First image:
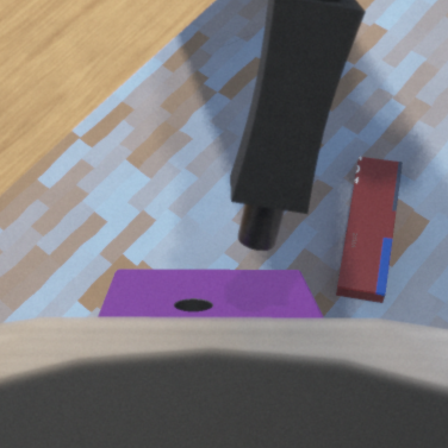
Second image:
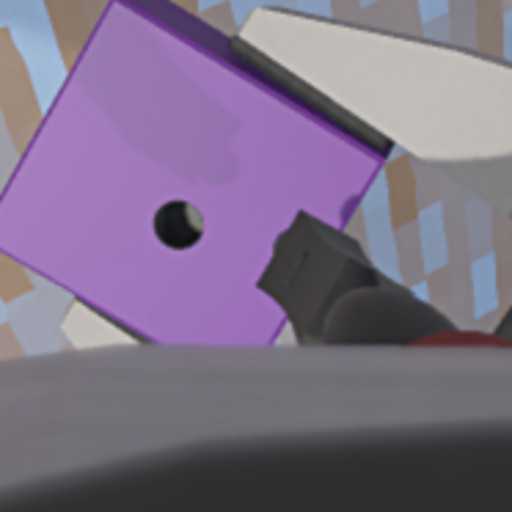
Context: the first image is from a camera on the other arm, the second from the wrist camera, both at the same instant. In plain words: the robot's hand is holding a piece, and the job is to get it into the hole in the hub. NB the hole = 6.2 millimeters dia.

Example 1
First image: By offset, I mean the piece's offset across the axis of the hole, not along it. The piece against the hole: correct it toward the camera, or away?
away
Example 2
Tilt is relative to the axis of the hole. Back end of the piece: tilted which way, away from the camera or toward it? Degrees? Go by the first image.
Toward the camera, 16°
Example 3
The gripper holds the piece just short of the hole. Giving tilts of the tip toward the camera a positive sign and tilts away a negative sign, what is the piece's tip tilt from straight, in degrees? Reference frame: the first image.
-16°
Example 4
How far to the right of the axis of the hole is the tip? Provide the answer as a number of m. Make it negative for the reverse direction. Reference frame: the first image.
0.0094
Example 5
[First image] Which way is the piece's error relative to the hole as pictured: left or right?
Right
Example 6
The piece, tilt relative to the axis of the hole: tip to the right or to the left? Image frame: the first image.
left
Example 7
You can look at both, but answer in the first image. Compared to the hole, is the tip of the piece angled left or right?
Left.
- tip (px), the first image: (256, 240)
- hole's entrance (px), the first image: (193, 305)
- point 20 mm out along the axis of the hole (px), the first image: (193, 184)
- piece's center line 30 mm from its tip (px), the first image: (310, 19)
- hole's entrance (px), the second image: (178, 225)
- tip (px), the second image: (294, 249)
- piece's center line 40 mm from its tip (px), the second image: (374, 338)
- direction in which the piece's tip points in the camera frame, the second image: [-0.32, -0.22, 0.92]
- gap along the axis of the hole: 0.0146 m
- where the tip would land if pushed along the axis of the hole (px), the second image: (310, 225)
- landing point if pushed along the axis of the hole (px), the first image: (253, 337)
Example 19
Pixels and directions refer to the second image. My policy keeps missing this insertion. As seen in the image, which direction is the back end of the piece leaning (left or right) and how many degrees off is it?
Right, 19 degrees
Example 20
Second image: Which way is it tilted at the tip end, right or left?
left
